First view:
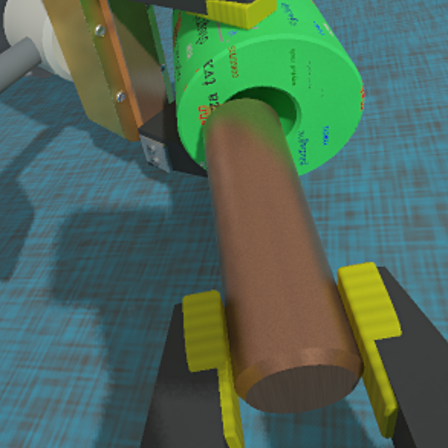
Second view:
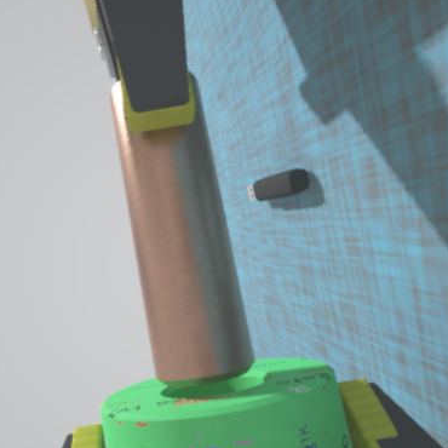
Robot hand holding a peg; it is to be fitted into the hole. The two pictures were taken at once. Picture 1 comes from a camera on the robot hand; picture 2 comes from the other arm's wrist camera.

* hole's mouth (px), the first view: (257, 122)
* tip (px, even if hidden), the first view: (240, 126)
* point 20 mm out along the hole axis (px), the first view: (269, 163)
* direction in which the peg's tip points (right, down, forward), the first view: [-0.09, -0.61, 0.79]
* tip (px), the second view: (206, 376)
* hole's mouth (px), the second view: (215, 383)
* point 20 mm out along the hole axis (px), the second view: (201, 310)
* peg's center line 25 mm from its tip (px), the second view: (188, 281)
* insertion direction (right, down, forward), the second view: [0.17, 0.97, -0.15]
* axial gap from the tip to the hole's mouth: 3.1 mm
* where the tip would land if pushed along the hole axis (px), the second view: (208, 388)
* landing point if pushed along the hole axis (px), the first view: (239, 120)
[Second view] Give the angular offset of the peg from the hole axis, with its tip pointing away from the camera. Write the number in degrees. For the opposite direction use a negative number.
0
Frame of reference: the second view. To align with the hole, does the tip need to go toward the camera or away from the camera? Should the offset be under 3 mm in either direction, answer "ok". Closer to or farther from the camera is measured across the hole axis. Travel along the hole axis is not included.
away
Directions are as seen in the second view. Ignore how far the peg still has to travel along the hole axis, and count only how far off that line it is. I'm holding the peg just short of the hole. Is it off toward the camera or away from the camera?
It's off toward the camera.
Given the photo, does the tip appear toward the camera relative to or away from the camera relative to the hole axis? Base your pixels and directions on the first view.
toward
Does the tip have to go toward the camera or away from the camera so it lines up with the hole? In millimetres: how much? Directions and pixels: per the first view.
2.8 mm away
